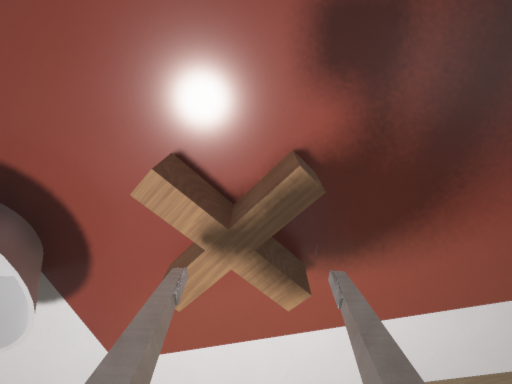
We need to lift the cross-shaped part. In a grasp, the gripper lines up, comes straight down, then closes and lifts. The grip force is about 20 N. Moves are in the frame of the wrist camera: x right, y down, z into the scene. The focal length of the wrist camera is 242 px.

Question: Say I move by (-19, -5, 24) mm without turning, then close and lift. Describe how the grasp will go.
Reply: The fingers miss it, and close on air.

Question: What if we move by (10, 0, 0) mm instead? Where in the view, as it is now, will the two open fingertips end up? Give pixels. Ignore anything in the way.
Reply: (208, 272) and (349, 274)

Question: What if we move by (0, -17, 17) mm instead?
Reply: (196, 233) and (320, 235)

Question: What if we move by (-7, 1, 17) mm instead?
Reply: (184, 264) and (308, 266)

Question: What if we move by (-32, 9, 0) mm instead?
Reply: (125, 289) and (265, 292)

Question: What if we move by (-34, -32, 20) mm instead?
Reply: (140, 206) and (261, 208)

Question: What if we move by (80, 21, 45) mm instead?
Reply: (321, 280) and (424, 282)

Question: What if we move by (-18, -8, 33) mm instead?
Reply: (175, 242) and (285, 244)

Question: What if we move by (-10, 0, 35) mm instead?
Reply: (188, 254) and (297, 256)
